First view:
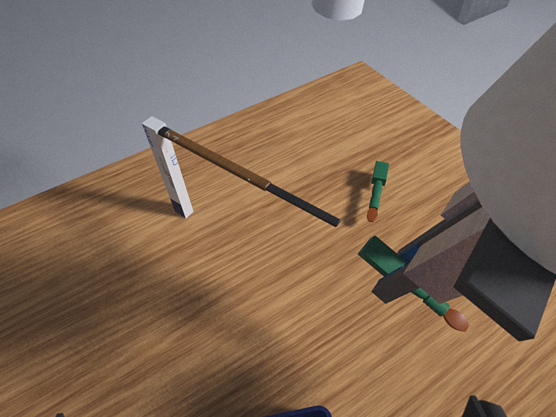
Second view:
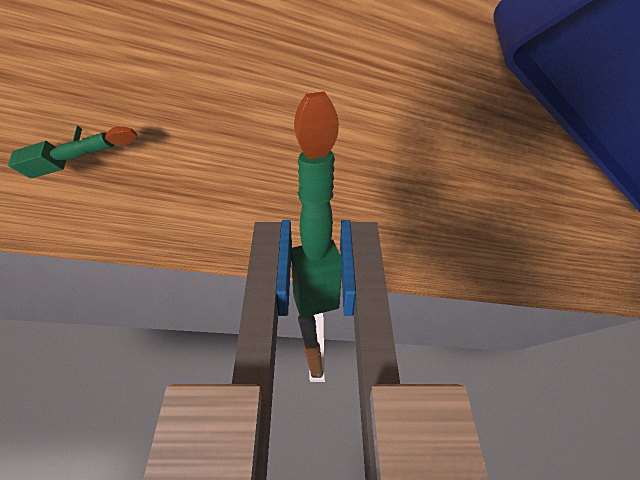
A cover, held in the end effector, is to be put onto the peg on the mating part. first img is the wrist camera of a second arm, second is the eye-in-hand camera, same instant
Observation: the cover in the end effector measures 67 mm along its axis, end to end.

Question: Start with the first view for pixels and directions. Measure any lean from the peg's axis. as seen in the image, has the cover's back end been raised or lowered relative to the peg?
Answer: it's been lowered.
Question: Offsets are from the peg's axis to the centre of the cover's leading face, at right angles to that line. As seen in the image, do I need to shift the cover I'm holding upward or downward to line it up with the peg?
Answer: upward
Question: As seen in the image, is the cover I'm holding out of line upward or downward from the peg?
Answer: downward
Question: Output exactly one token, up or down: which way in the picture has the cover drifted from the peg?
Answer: down
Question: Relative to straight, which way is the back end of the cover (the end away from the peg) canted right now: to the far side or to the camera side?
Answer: Far side
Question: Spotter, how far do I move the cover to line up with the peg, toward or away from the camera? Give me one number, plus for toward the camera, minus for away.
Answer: -2.4 mm
